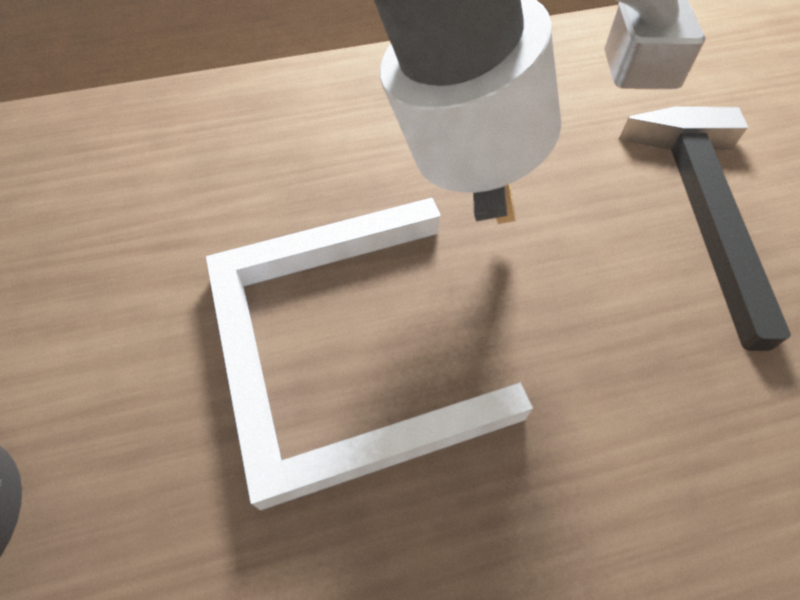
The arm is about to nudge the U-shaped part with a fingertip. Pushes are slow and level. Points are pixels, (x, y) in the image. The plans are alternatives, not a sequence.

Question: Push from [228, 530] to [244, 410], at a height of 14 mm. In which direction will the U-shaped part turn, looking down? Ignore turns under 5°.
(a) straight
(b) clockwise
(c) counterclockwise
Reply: a

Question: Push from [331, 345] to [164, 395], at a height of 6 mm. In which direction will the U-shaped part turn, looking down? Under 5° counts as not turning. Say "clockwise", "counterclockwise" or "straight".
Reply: straight

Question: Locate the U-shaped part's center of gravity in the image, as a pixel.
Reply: [325, 343]
